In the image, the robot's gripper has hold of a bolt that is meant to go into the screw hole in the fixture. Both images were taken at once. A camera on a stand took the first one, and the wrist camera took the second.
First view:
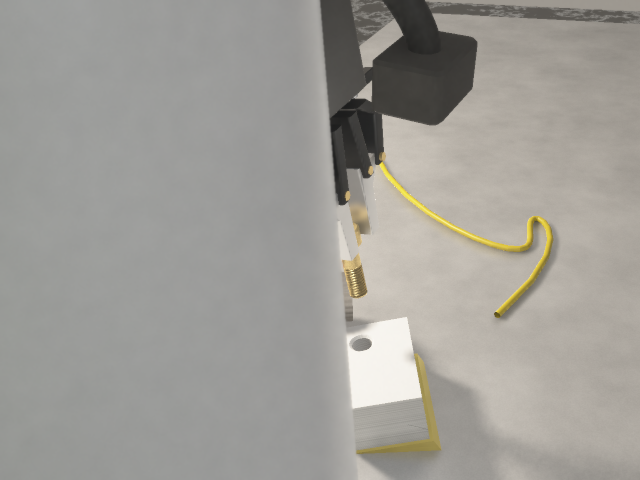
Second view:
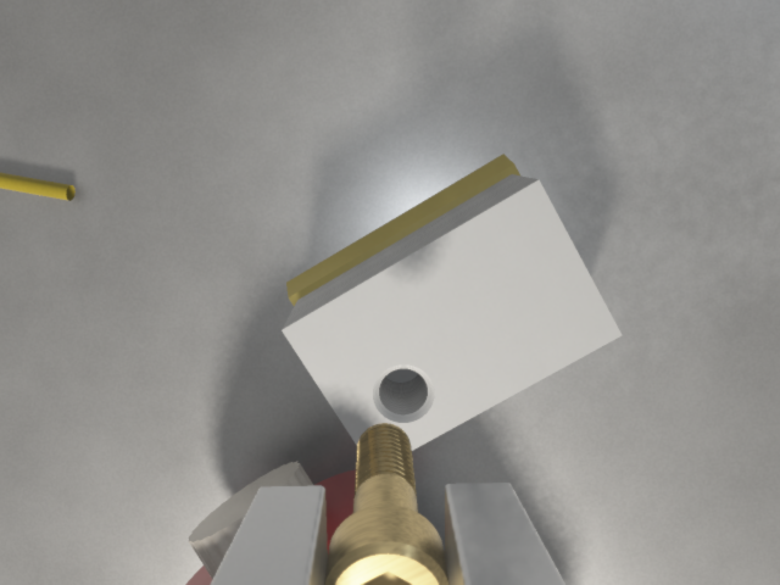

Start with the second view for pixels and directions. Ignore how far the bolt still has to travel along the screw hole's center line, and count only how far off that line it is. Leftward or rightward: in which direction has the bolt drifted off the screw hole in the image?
Leftward

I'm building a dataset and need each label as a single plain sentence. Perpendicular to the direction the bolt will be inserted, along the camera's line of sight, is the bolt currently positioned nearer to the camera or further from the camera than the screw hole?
It is positioned nearer to the camera.

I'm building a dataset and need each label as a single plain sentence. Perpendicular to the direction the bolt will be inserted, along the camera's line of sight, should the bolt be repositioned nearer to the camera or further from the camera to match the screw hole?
It should be repositioned further from the camera.
